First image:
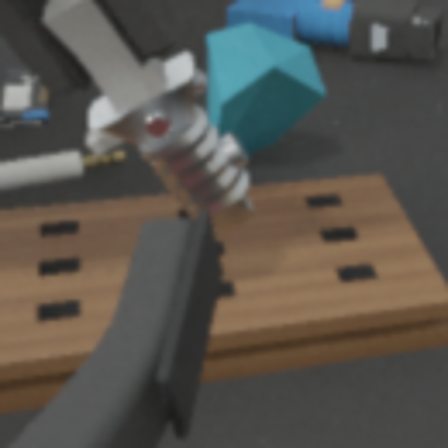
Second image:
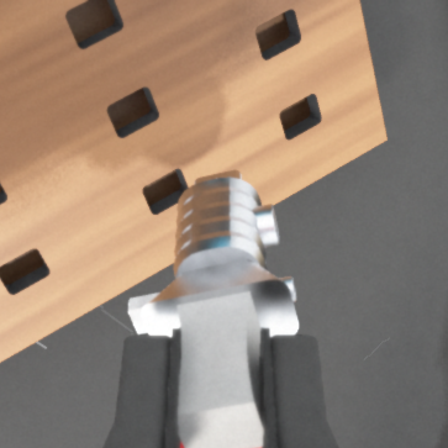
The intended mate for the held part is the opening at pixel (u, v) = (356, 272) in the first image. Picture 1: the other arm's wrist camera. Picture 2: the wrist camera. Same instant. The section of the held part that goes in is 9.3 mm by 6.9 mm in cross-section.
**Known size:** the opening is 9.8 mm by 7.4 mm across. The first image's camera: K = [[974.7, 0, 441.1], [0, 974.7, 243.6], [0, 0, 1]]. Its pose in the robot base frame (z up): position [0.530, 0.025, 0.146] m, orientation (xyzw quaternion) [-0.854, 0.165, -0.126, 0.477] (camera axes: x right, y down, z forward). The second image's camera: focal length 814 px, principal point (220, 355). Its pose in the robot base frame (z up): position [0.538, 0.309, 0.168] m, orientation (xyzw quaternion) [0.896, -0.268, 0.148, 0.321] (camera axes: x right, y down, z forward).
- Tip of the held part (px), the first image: (236, 218)
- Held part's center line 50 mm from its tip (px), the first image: (109, 48)
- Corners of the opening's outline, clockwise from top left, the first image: (333, 267), (371, 262), (379, 278), (340, 283)
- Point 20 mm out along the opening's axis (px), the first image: (357, 202)
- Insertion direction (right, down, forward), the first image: [-0.06, 0.86, 0.51]
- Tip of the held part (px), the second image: (220, 187)
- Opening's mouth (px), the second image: (300, 117)
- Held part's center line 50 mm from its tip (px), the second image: (220, 368)
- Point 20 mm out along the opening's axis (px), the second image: (350, 144)
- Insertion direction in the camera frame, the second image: [-0.44, -0.50, 0.75]
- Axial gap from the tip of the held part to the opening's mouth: 16.7 mm
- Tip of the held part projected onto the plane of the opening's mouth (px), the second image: (186, 161)
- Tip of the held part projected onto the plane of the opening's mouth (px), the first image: (240, 278)
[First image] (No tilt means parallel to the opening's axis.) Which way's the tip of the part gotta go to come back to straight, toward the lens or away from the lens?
Toward
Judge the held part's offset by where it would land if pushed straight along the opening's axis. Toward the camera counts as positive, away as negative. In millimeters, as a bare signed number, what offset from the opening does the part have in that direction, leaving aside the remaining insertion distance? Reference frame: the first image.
1.0
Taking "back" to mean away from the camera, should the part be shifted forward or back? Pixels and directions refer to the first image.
back
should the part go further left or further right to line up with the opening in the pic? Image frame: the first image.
further right
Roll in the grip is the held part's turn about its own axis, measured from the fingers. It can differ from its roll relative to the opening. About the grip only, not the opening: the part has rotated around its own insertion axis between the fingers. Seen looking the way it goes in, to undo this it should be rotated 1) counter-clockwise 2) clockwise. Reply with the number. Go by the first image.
2
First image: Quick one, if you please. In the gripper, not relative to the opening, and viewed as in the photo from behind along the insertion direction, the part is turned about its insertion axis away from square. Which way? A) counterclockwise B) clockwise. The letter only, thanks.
A
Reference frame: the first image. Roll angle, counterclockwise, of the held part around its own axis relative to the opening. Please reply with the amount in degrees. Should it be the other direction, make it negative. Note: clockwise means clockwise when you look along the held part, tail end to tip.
-2.8
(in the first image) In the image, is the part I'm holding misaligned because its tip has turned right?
Yes
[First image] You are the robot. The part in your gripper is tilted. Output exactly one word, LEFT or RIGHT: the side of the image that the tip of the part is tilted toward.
RIGHT
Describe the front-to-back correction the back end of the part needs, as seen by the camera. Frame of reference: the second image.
Leaning away from the camera
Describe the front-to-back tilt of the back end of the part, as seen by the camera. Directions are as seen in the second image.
Leaning toward the camera
